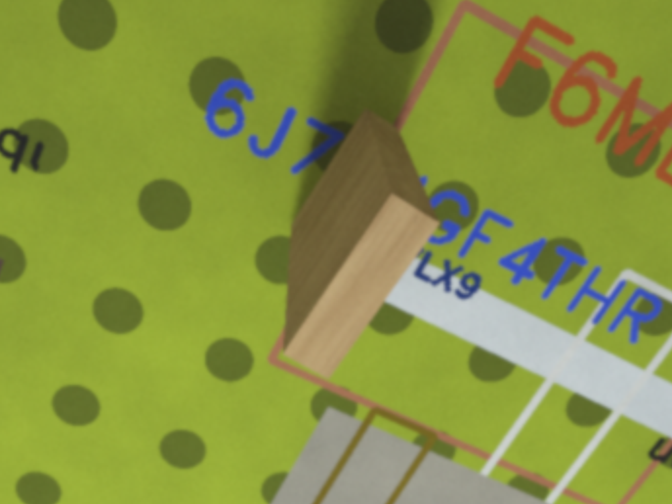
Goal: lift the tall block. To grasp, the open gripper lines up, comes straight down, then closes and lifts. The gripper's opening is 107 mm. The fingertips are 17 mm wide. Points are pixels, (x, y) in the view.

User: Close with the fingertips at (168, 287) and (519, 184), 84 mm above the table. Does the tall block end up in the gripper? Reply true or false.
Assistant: true
